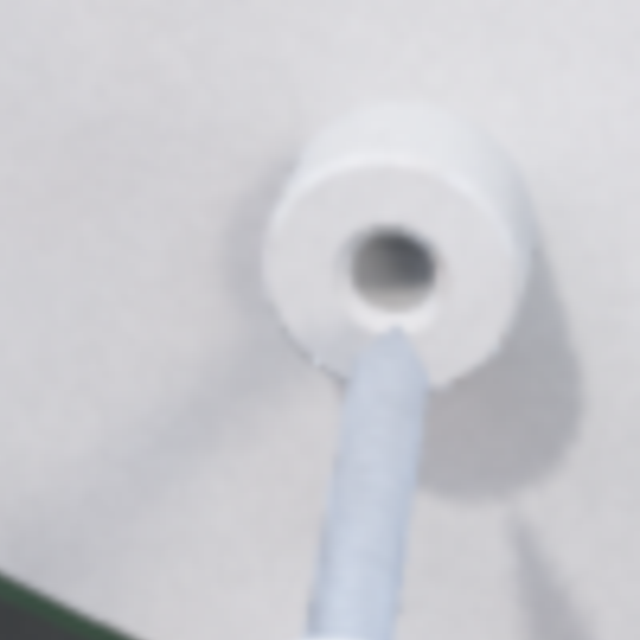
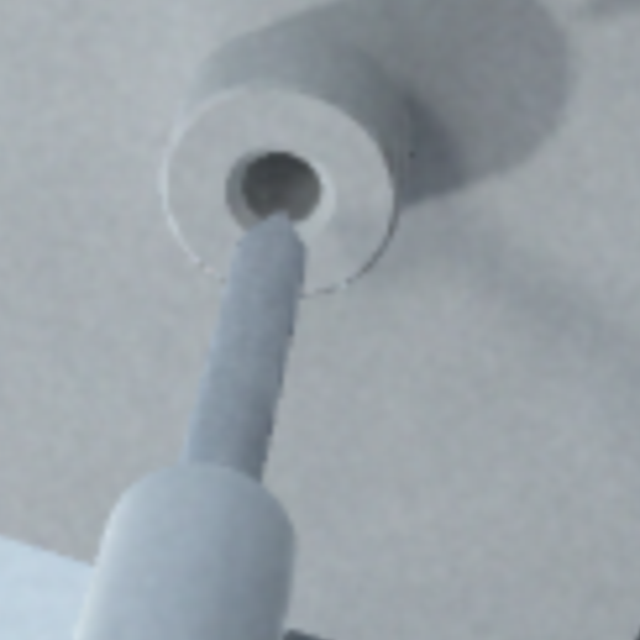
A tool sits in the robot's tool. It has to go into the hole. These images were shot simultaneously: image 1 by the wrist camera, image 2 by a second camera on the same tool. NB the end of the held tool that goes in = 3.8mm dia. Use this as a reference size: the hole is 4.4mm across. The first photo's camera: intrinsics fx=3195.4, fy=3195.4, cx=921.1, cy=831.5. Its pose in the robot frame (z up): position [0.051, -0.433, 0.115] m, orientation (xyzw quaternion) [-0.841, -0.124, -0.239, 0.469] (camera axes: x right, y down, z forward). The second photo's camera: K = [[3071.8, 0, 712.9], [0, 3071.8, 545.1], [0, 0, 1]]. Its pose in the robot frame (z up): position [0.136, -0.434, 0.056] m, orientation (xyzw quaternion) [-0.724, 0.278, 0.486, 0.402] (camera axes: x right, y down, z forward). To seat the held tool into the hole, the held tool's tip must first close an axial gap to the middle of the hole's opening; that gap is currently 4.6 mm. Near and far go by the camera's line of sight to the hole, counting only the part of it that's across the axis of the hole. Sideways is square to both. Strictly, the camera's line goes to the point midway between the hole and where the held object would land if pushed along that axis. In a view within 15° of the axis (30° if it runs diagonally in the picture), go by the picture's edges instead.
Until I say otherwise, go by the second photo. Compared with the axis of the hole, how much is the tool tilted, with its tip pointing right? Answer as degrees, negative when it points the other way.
0
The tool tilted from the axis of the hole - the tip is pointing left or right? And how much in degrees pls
0°
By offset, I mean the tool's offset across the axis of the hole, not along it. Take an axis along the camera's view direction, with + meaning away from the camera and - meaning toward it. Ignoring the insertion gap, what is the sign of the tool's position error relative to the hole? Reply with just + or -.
-
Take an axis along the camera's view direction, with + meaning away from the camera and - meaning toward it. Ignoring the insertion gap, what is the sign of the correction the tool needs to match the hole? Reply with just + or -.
+
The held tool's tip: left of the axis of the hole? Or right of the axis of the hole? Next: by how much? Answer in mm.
Right, 0.3 mm
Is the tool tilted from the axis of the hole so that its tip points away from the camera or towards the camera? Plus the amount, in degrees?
Away, 4°
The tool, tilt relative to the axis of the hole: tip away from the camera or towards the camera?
Away
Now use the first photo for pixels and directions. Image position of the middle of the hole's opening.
(391, 279)
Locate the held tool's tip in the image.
(396, 329)
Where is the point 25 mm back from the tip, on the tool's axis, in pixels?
(358, 575)
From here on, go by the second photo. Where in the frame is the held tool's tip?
(280, 216)
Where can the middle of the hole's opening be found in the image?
(280, 194)
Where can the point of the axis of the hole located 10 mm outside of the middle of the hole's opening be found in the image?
(258, 278)
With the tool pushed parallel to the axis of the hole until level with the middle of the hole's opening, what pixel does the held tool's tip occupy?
(290, 179)
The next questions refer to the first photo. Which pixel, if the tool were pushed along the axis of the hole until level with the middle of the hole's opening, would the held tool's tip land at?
(408, 293)
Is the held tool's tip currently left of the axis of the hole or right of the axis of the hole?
Right
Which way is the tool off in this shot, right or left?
It's off to the right.
